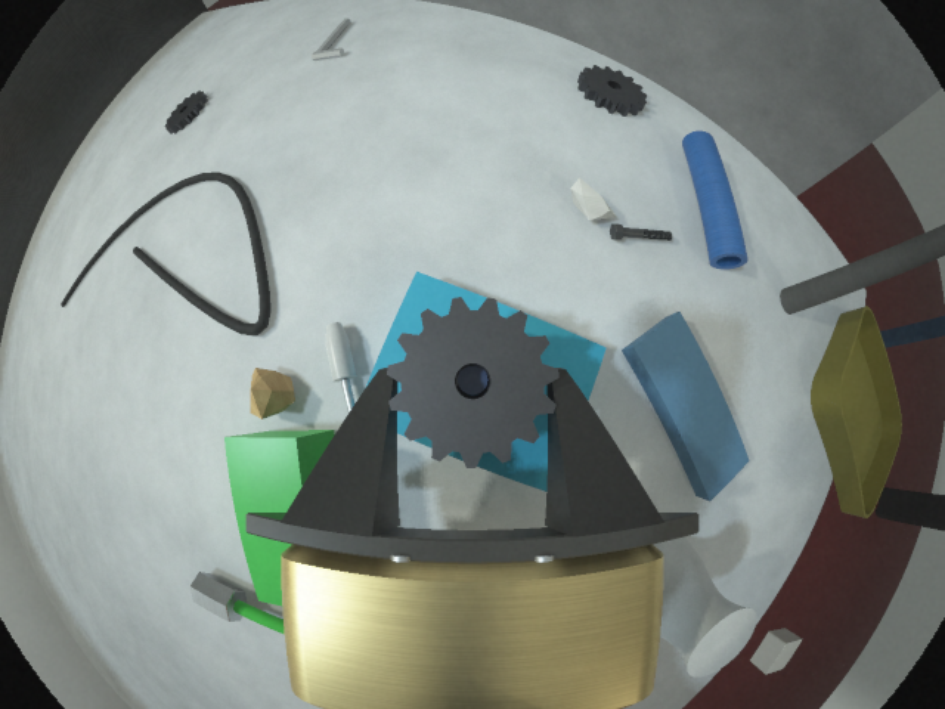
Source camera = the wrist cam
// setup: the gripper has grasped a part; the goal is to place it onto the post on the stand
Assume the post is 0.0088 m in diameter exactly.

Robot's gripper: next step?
Move the part 0.9 mm toward the top of the picture. Then guide it straight on.
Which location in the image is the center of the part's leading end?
[472, 382]
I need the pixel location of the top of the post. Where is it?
[472, 379]
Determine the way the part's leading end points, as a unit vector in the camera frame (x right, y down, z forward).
[0.00, 0.12, 0.99]
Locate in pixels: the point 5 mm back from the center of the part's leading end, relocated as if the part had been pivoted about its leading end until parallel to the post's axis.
[472, 381]
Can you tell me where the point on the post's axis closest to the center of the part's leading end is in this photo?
[472, 379]
